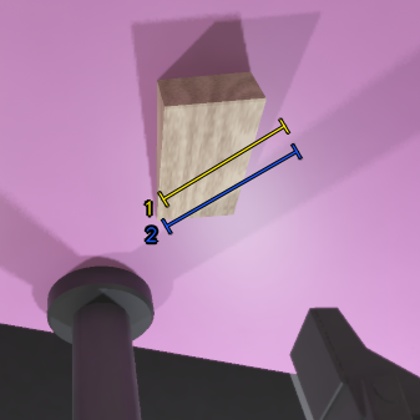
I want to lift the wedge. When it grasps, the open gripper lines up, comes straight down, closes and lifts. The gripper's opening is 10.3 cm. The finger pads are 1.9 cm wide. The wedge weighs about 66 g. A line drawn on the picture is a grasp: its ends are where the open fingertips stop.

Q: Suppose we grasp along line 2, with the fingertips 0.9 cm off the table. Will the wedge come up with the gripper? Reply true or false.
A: false
